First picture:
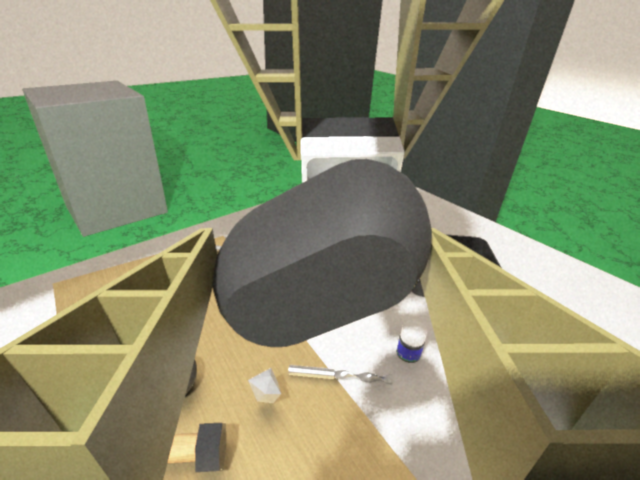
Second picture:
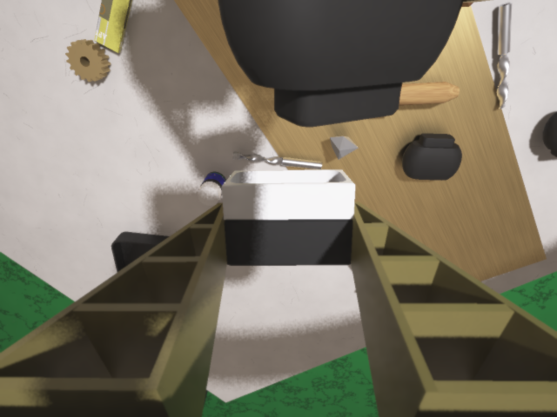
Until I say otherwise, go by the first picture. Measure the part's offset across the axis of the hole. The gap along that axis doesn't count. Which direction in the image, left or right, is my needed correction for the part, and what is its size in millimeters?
Right, 12.0 mm
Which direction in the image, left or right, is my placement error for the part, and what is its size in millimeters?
Left, 12.0 mm
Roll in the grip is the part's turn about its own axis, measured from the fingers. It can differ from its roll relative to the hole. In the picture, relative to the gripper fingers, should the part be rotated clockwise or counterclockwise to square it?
It should be rotated clockwise.
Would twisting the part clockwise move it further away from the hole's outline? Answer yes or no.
No
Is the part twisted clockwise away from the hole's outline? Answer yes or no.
No
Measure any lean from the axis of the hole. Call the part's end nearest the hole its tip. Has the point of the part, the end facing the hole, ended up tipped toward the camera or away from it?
Away from it
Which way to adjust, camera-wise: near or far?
Far.
